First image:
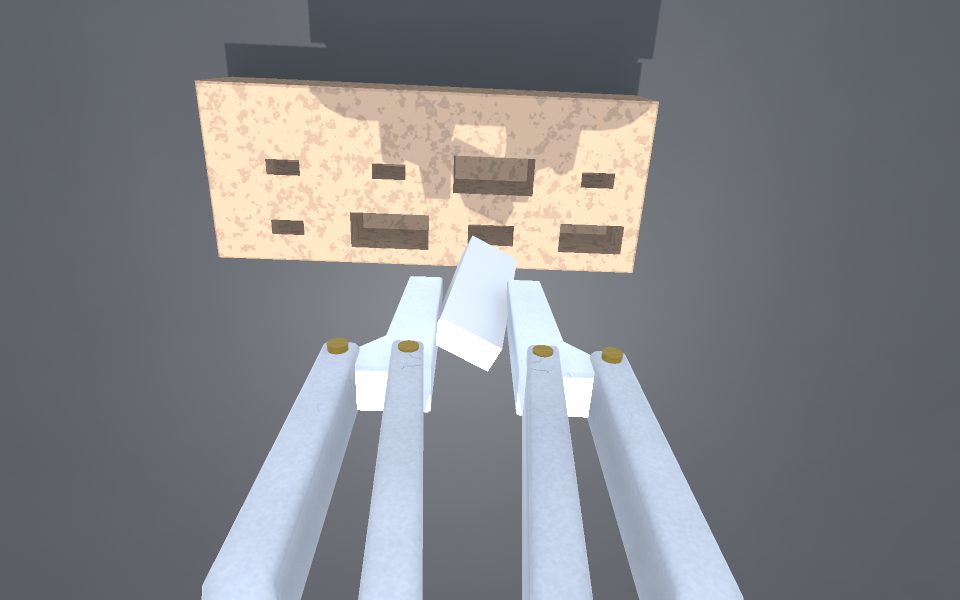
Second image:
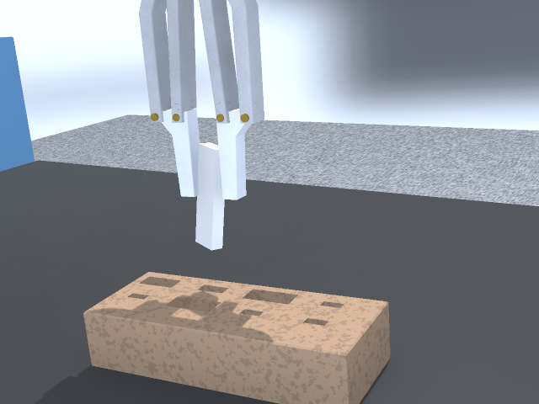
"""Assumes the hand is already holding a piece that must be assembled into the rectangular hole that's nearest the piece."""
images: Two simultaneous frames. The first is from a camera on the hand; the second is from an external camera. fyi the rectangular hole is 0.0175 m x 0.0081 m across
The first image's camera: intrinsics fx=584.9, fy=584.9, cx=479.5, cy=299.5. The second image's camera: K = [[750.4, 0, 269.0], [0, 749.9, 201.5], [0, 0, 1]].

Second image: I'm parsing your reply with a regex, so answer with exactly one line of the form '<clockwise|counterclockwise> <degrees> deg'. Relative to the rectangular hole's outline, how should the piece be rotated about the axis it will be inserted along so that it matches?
counterclockwise 25 deg
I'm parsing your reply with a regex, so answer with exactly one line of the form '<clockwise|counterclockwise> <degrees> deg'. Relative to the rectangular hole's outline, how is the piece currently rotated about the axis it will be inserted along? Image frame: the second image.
clockwise 25 deg
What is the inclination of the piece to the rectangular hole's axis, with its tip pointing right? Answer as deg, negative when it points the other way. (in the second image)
-8
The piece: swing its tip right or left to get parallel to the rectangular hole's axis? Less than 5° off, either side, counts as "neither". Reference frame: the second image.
Right
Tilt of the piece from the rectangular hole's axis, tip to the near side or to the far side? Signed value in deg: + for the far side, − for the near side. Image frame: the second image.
1
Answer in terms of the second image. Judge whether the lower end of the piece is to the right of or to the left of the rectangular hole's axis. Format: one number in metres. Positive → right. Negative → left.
0.0004
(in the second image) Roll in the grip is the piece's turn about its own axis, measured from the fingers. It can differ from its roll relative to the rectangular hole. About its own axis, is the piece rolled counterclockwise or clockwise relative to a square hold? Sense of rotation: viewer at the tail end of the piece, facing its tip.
Clockwise
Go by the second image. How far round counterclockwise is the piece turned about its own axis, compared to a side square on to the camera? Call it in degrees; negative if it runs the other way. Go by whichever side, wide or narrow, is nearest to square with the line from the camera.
34
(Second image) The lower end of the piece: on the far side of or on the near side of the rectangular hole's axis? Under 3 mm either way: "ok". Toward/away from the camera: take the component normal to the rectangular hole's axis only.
ok
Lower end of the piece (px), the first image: [489, 256]
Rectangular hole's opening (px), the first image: [490, 235]
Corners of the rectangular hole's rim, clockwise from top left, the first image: [468, 224], [514, 226], [512, 246], [467, 244]
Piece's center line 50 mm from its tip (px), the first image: [469, 326]
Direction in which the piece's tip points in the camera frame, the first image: [0.12, -0.43, 0.89]
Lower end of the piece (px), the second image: [208, 244]
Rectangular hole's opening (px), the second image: [213, 288]
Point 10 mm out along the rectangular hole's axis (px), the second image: [211, 273]
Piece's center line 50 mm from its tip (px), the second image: [212, 162]
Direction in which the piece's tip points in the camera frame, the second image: [-0.06, 0.96, 0.29]
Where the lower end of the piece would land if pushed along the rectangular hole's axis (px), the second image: [213, 289]
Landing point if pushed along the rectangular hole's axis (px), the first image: [487, 232]
